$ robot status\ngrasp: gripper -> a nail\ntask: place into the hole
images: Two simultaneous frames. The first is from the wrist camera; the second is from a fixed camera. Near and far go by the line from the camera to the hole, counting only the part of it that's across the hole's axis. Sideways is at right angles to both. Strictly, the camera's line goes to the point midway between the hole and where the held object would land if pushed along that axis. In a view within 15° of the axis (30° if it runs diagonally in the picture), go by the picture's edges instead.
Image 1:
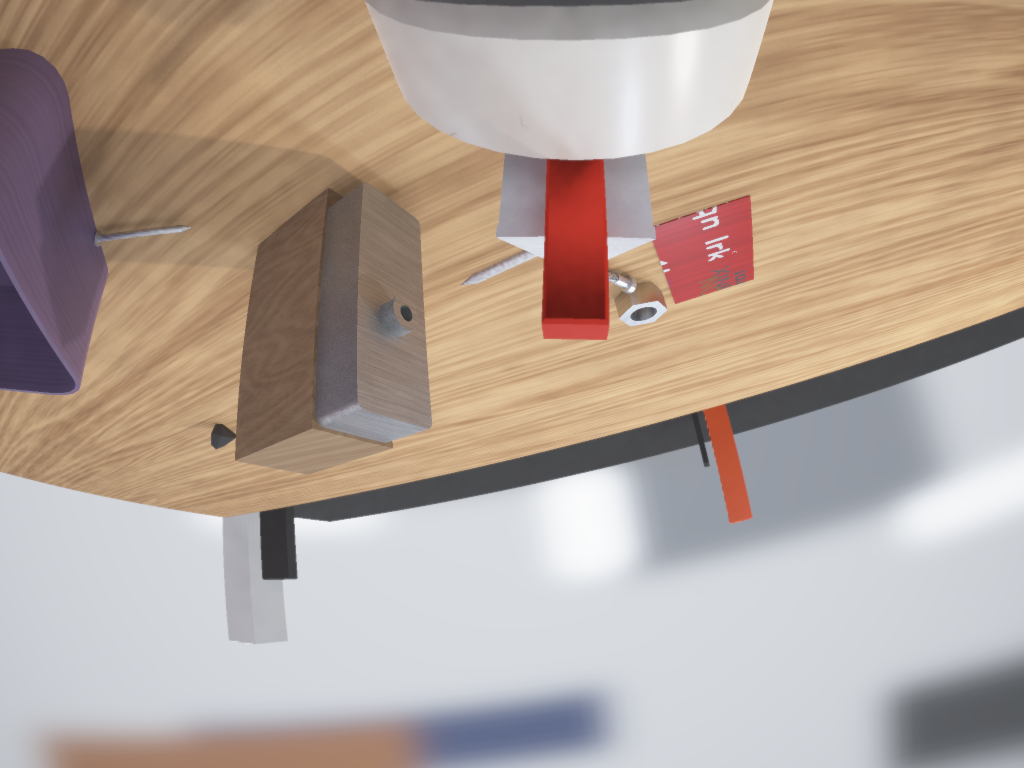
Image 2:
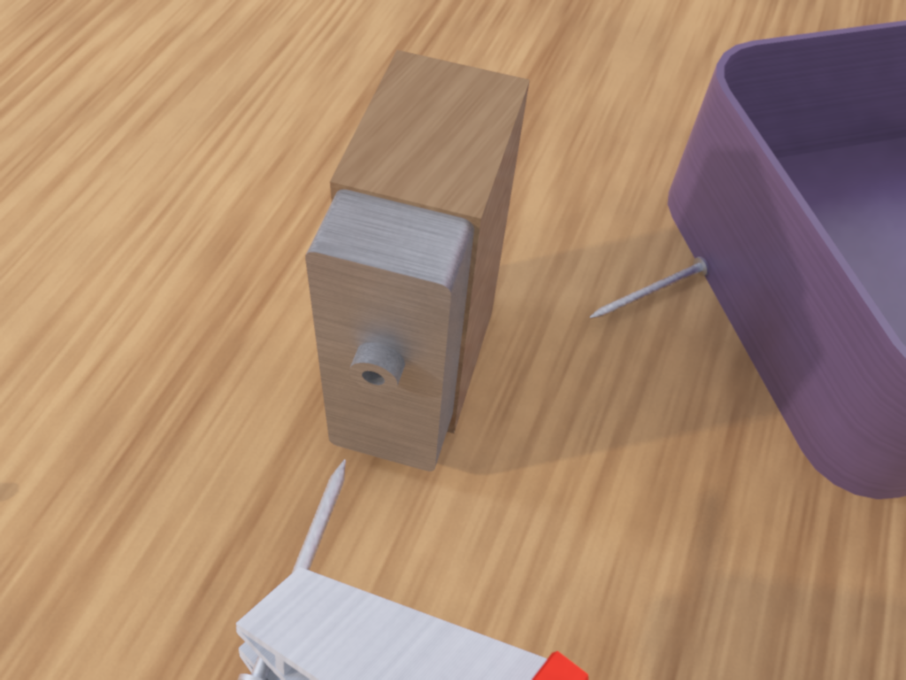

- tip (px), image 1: (462, 284)
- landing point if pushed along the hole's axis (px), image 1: (404, 313)
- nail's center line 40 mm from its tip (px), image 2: (274, 636)
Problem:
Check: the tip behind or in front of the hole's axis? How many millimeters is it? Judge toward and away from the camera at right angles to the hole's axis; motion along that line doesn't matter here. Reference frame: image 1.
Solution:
in front, 1.1 mm
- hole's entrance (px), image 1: (406, 313)
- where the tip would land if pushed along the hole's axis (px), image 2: (377, 377)
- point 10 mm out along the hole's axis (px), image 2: (359, 413)
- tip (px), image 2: (344, 460)
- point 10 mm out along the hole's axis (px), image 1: (430, 300)
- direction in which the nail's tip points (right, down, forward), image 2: [0.27, -0.78, 0.56]
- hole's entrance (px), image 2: (373, 377)
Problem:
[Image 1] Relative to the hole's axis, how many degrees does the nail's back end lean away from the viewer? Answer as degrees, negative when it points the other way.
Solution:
0
